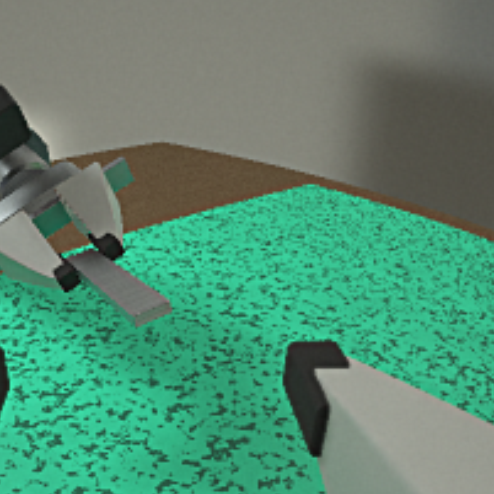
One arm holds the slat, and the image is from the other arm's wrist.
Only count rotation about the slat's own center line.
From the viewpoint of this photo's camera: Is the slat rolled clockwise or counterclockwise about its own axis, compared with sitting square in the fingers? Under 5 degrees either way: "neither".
clockwise
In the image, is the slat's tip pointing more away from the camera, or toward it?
toward
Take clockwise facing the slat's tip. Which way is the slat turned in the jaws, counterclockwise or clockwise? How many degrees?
clockwise, 14 degrees
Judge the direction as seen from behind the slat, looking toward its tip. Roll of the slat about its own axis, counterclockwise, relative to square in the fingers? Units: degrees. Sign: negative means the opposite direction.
14
